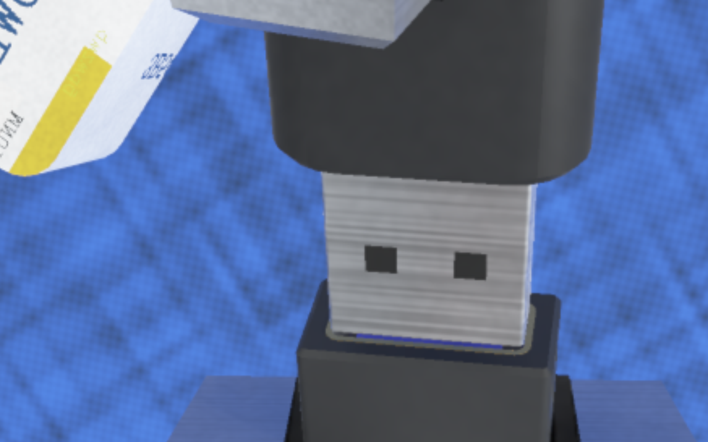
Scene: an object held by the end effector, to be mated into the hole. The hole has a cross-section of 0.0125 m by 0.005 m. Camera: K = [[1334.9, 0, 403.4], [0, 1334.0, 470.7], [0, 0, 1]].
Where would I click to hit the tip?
x=430, y=320

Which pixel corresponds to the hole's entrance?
x=431, y=321

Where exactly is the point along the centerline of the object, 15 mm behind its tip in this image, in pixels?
x=430, y=97

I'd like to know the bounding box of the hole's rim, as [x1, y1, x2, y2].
[330, 292, 529, 351]

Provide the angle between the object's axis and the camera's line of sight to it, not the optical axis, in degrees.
54°

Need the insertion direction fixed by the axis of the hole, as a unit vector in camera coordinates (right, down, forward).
[0.01, 0.74, 0.67]

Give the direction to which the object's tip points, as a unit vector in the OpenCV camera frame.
[0.01, 0.74, 0.67]

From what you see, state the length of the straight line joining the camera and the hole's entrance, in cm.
8.8 cm

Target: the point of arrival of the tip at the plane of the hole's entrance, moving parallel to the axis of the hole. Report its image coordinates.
x=430, y=350

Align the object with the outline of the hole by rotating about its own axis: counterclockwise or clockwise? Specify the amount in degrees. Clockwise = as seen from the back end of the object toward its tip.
0°

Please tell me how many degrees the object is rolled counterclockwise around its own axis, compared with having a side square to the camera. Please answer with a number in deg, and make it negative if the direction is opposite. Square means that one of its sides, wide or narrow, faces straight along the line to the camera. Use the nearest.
-8

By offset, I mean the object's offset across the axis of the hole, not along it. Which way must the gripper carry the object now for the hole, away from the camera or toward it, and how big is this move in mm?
Away from the camera, 3.3 mm.

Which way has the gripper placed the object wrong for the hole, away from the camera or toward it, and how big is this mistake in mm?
Toward the camera, 3.3 mm.

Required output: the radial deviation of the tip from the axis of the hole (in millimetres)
3.3 mm
